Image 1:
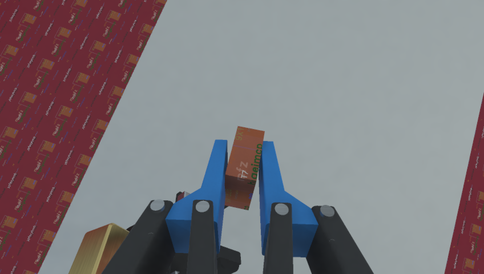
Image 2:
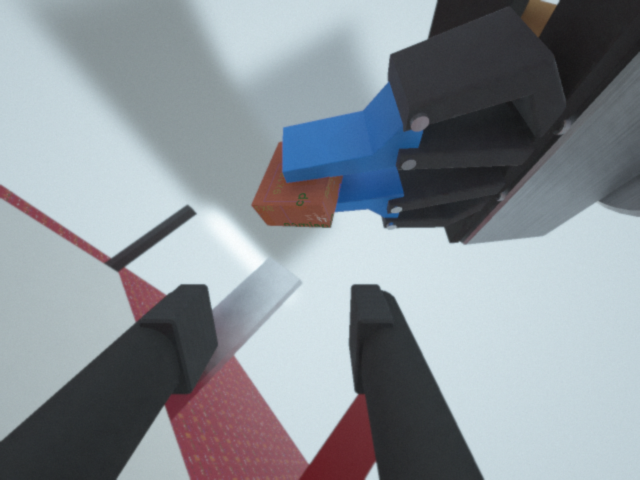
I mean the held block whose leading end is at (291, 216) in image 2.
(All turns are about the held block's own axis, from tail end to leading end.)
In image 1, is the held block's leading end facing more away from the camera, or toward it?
away

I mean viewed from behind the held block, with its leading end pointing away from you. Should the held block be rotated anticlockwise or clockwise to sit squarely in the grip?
anticlockwise

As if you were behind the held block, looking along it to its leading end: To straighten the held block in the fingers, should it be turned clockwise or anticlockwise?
anticlockwise

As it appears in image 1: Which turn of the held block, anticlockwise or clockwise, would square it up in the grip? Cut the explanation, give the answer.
anticlockwise

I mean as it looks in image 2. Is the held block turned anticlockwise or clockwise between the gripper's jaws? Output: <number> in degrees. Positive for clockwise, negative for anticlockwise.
-9
